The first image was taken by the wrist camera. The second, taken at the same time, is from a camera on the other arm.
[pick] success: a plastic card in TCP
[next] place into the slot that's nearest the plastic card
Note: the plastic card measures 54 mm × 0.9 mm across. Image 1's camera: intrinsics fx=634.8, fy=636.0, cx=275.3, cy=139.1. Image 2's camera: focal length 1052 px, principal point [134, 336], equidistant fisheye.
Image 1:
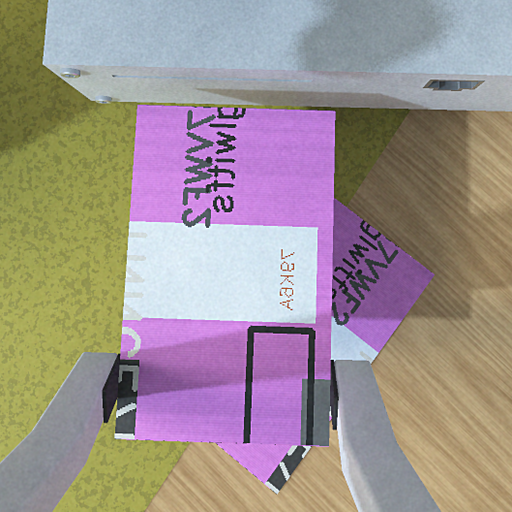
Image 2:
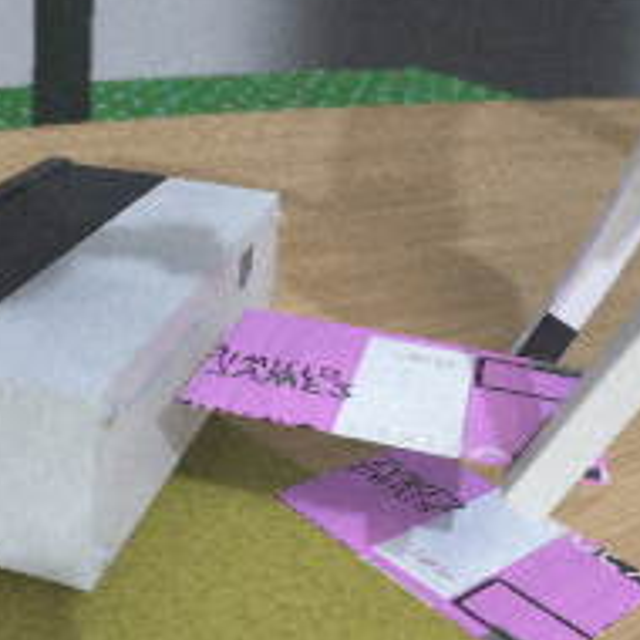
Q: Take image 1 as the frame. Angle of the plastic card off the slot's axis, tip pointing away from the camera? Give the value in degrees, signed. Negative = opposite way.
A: 0
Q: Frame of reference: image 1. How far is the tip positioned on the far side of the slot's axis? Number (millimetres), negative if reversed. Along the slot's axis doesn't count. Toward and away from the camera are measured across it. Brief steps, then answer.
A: Image 1: tip at [236, 107], slot at [212, 78]
Image 2: tip at [214, 349], slot at [169, 358]
Let g be the gap along the axis, d the offset away from image 1's camera, and s the offset to the right in image 1
s ≈ 7.0 mm
In image 1 it looks 7.6 mm out along the axis: 0.97 g + 0.25 d - 0.01 s = 7.6
In image 2 it looks -3.9 mm across the axis (down is positive): 0.94 d - 0.34 s = -3.9
Solving: g = 8.3 mm, d = -1.6 mm
Answer: -1.6
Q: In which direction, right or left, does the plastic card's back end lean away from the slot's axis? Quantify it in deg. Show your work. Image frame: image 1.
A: Tip at [236, 107]
50 mm back along its center line: [228, 295]
If it were straight, that would be at [229, 295]
The difference has a component of 0.9 px left
At about 3.84 px/mm, that's 0.9 / 3.84 = 0.2 mm
Its back end leans asin(0.2 / 50) = 0° that way
Answer: 0 degrees
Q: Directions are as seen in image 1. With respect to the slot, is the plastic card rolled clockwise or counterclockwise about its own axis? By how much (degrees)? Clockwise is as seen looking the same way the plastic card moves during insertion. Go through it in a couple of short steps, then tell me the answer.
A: Across its tip, its midline runs from [142, 104] to [330, 110]
Matched to the slot, that would run from [143, 105] to [330, 110]
So it's rolled about 1° clockwise
Answer: 1 degree clockwise
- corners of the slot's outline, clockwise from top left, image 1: [112, 75], [311, 80], [310, 82], [114, 77]
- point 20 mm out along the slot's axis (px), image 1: [208, 150]
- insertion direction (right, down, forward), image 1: [0.03, -0.99, 0.16]
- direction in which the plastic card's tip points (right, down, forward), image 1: [0.03, -0.99, 0.16]
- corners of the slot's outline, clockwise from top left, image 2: [205, 310], [204, 319], [124, 417], [124, 407]
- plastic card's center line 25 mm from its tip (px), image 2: [325, 370]
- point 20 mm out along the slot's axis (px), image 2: [258, 375]
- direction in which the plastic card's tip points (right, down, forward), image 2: [-0.94, -0.18, 0.30]
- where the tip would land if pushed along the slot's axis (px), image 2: [179, 343]
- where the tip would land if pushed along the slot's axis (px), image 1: [237, 78]
